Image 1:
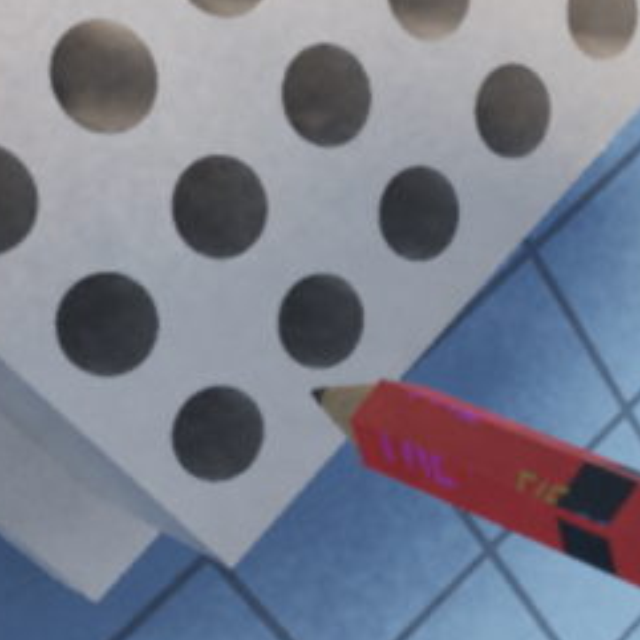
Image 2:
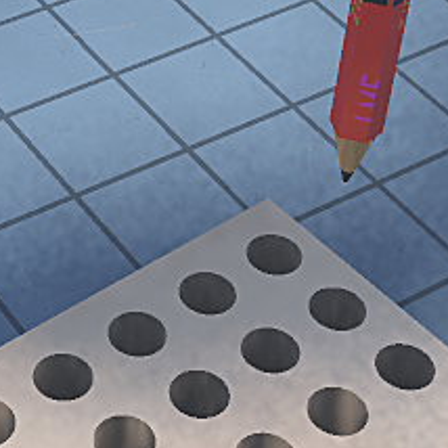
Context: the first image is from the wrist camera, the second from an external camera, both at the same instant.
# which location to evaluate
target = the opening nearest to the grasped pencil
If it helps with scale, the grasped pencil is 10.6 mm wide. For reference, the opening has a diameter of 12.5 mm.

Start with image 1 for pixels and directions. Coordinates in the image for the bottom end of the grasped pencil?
(315, 392)

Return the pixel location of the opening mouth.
(108, 324)

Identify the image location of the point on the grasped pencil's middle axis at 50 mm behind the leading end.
(612, 516)

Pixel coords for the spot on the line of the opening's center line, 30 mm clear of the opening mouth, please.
(245, 383)

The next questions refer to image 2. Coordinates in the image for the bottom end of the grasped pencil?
(345, 180)

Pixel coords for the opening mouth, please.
(337, 308)

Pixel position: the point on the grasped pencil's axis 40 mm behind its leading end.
(375, 23)

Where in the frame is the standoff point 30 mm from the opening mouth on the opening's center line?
(357, 208)

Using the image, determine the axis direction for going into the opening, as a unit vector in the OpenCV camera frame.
[-0.03, 0.78, 0.62]

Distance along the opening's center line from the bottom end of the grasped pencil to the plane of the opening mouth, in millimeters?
38 mm

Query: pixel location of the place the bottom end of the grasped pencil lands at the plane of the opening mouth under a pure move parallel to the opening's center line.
(320, 309)

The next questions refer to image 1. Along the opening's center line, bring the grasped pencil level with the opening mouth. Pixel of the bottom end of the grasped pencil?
(137, 318)

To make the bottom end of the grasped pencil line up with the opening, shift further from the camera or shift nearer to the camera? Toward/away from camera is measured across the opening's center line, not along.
Nearer

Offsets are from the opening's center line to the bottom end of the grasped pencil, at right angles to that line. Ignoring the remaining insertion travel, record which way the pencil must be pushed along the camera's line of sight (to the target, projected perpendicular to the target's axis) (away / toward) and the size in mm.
Toward, 3 mm

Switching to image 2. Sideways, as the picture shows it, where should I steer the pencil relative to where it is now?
Further right

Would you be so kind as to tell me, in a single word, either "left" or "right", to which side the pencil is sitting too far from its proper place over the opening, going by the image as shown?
left
